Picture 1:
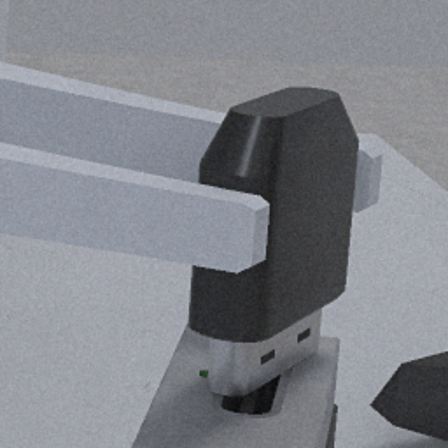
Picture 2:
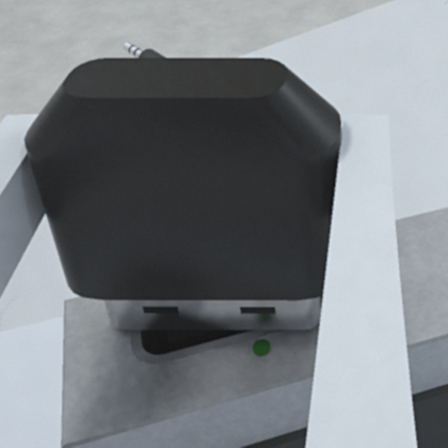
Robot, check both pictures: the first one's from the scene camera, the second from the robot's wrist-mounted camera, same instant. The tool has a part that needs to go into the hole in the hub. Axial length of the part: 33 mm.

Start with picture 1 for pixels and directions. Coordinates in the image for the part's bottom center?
(264, 369)
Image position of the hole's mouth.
(254, 380)
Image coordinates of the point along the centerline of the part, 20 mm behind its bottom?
(277, 211)
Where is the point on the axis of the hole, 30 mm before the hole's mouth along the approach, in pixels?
(274, 136)
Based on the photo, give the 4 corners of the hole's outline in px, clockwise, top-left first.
(241, 346), (287, 351), (269, 416), (218, 411)
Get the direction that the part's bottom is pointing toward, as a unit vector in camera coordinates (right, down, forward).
[-0.08, 0.95, 0.29]
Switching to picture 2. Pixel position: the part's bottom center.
(217, 312)
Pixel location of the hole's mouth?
(252, 310)
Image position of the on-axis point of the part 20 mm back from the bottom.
(195, 182)
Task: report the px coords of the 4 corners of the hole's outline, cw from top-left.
(139, 319), (350, 265), (363, 300), (142, 360)
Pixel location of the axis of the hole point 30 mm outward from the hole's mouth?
(223, 102)
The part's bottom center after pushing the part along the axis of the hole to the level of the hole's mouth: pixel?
(217, 313)
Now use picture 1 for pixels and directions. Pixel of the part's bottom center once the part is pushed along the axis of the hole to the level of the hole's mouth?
(264, 370)
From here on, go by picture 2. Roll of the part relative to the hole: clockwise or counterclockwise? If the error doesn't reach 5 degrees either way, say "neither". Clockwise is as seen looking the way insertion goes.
Clockwise
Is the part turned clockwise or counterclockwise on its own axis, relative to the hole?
Clockwise
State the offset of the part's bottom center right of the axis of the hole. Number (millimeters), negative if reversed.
-4.0
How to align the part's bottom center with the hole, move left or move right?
Right
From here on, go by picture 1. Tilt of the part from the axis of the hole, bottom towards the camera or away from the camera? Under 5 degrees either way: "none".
none
